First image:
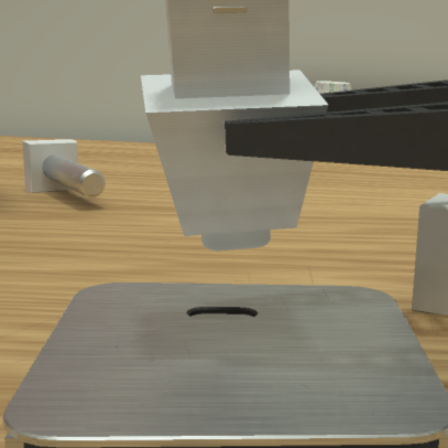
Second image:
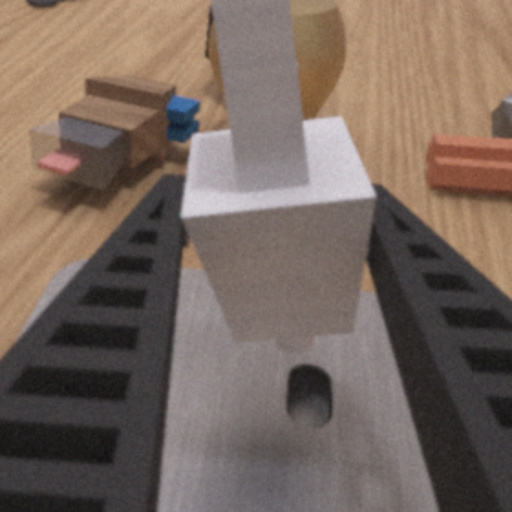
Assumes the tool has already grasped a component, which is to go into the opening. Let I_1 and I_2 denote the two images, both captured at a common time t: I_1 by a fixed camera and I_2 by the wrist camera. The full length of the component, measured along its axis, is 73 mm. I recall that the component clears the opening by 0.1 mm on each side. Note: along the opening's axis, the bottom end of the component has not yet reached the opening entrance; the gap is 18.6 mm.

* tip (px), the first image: (236,242)
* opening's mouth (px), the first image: (222,312)
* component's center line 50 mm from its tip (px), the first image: (226,16)
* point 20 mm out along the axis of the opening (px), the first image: (223,231)
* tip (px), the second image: (292,328)
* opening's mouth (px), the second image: (309,393)
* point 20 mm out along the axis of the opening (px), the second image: (317,315)
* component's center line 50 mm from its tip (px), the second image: (260,82)
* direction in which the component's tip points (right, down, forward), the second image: [0.16, 0.94, 0.29]
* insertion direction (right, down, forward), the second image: [0.00, 0.92, 0.38]
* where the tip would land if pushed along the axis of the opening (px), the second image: (286,401)
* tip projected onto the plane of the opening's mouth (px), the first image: (235,319)
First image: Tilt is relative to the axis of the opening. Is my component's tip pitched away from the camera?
Yes.
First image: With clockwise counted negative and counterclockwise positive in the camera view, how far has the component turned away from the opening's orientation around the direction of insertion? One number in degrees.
+7°
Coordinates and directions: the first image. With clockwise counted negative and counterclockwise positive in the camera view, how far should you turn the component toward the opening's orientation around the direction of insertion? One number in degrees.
-7°
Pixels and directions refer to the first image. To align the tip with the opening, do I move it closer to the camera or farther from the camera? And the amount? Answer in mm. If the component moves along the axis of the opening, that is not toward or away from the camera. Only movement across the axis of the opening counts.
farther, 4.6 mm
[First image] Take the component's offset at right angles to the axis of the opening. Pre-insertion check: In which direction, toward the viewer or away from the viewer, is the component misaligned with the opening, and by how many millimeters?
Toward the viewer, 4.6 mm
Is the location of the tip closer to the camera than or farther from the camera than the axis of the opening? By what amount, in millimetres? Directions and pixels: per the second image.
closer, 3.3 mm
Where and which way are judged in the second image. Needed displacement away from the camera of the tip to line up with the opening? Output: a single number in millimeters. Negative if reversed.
+3.3
